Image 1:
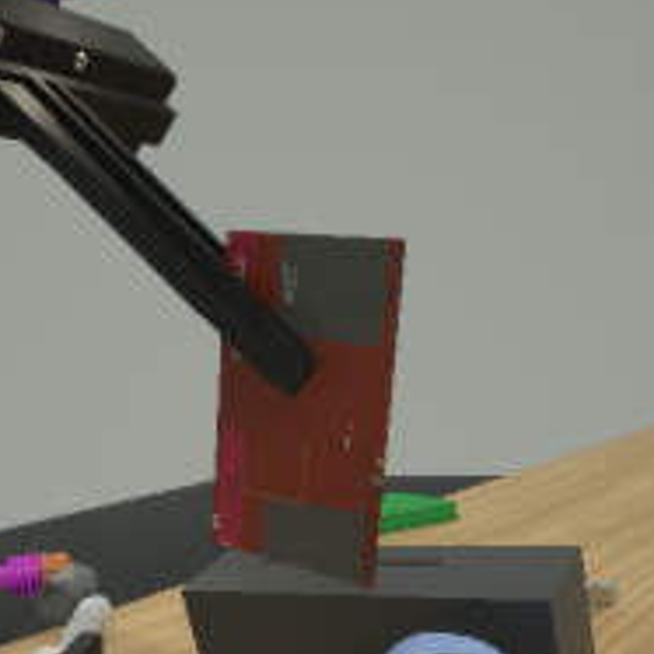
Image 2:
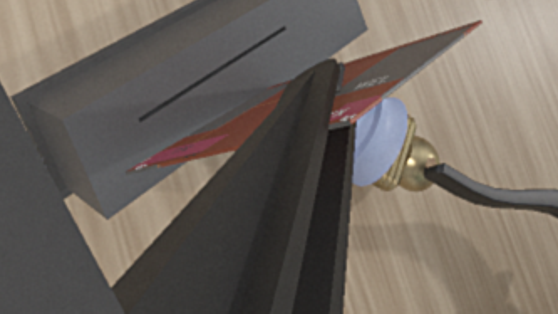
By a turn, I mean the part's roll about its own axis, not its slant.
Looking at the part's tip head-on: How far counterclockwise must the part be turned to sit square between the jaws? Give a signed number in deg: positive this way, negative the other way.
-8
